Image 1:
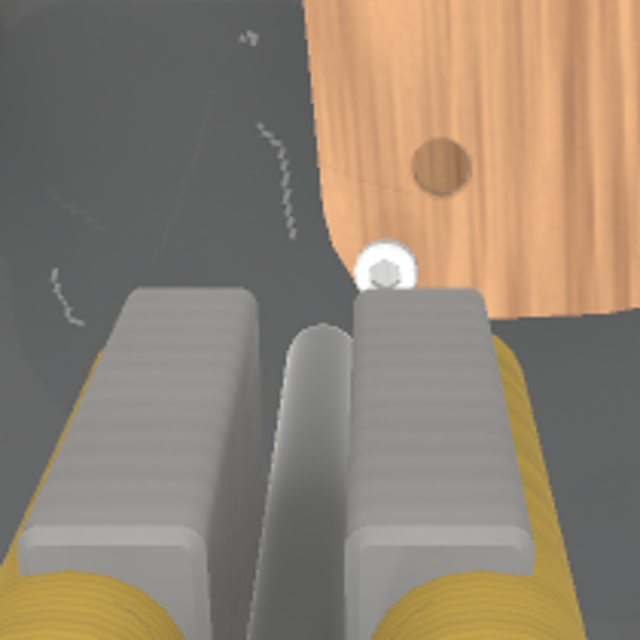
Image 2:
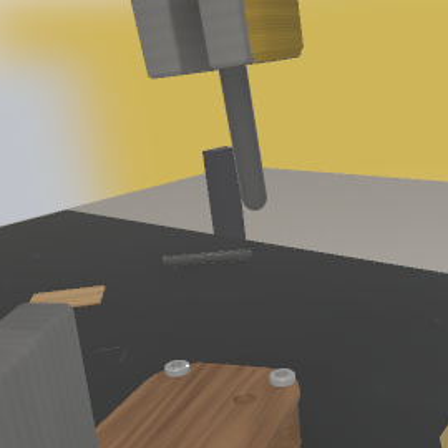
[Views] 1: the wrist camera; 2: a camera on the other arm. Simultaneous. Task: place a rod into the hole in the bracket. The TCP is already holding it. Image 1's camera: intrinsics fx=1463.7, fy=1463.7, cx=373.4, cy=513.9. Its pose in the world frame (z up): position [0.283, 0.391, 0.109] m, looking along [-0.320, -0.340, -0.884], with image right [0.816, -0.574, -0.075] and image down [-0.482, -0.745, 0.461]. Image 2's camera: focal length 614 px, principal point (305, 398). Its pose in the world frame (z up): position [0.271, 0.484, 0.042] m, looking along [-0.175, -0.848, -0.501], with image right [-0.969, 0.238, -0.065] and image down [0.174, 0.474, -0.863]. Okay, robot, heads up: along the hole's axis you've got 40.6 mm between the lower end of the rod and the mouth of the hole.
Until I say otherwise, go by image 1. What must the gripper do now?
Tilt the rod's tail end 4 degrees to the left, pivoting on its tip. Shift the rod 6.6 mm to the right and 2.2 mm toward the top of the picture. Then guide it straight in.
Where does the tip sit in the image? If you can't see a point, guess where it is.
(324, 348)
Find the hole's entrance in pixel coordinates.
(441, 168)
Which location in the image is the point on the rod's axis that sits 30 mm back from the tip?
(306, 563)
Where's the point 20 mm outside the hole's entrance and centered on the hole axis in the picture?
(432, 231)
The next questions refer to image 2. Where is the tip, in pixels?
(256, 210)
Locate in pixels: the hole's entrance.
(244, 398)
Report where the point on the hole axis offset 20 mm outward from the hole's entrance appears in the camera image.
(233, 314)
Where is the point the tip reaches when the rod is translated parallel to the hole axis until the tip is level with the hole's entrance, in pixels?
(275, 397)
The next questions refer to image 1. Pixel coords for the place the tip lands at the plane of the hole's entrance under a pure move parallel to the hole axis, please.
(369, 191)
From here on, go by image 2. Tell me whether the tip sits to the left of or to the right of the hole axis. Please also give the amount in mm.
Right, 6.8 mm
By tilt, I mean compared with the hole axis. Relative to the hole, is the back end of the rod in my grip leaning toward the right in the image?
No
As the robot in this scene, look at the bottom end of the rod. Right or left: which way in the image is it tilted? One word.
right
